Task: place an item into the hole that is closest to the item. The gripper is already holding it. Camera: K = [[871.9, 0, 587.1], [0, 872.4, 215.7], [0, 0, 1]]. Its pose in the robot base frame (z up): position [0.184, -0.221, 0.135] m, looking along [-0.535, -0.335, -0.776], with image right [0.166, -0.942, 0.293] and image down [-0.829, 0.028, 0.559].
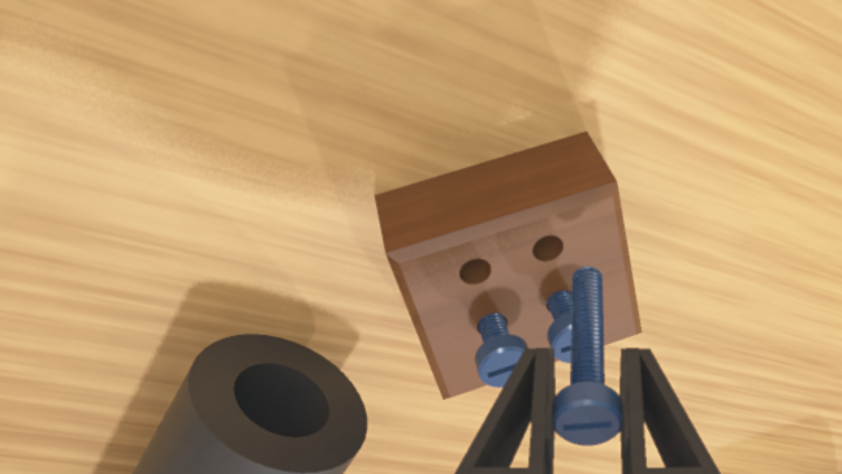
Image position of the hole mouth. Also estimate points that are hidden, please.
(548, 248)

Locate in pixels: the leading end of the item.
(587, 277)

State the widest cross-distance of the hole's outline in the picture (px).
32 px

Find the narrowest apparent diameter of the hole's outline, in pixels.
25 px

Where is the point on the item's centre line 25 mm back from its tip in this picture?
(587, 398)

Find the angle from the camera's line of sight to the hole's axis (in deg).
40°

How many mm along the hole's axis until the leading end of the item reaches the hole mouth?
13 mm

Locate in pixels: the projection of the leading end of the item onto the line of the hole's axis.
(568, 294)

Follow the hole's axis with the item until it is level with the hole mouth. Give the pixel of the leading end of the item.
(565, 231)

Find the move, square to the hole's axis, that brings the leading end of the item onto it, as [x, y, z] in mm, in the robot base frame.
[-3.4, 2.7, 0.0]

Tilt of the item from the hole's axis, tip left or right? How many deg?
right, 17°

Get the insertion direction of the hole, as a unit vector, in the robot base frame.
[0.00, 0.00, -1.00]

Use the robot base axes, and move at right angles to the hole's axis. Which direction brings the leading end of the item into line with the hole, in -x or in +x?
-x

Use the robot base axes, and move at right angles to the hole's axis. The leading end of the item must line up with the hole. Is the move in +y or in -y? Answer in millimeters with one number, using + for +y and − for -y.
3

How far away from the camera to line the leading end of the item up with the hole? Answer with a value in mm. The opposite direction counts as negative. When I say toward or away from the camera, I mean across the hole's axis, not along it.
2

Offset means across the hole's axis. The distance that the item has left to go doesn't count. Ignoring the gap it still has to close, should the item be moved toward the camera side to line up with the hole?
No

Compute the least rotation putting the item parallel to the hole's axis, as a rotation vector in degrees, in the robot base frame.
[16, 5, 0]

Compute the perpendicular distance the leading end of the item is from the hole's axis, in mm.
4 mm
